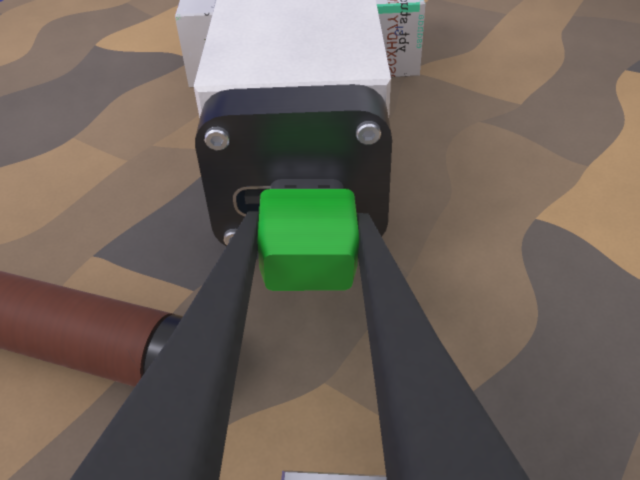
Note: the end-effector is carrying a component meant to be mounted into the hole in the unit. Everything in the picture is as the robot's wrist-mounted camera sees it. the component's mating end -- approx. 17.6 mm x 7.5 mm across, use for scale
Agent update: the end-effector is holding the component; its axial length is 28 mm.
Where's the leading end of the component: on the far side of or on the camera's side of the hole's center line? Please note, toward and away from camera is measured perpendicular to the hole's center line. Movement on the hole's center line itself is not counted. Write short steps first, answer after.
Leading end at (306,191), hole at (273,201)
Gap along the axis ≈ 0.4 mm
Pushed straight in, it lands at (306,190)
Its miss has a component of 12.3 px towards the camera
Scale that way ≈ 3.2 px/mm
Offset = 12.3 / 3.2 = 3.8 mm
=> camera's side

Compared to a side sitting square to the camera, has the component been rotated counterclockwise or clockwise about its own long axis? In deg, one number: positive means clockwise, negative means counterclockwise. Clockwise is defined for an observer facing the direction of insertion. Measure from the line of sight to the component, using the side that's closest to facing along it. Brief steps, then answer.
Across its leading end, its midline runs from (270,191) to (343,191)
Square to the camera, that would run from (270,192) to (343,190)
So it's rolled about 2° clockwise
=> +2

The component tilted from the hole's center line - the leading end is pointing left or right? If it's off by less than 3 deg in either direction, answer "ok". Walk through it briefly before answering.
Leading end at (306,191)
20 mm back along its center line: (308,246)
If it were straight, that would be at (306,248)
The difference has a component of 1.4 px right
At about 4.59 px/mm, that's 1.4 / 4.59 = 0.3 mm
Its back end leans asin(0.3 / 20) = 1° that way, so its leading end points left
=> ok

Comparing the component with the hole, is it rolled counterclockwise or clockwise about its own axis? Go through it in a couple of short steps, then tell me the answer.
Across its leading end, its midline runs from (270,191) to (343,191)
Matched to the hole, that would run from (270,192) to (343,189)
So it's rolled about 3° clockwise
=> clockwise

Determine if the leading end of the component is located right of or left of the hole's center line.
right

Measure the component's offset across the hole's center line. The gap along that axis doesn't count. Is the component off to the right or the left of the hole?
It's off to the right.

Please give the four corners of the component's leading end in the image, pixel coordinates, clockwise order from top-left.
(269,178), (344,178), (342,203), (270,203)

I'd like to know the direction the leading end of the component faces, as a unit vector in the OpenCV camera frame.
[-0.03, -0.66, 0.75]

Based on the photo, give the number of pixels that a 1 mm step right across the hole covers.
4.1

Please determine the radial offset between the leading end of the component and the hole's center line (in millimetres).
8.9 mm
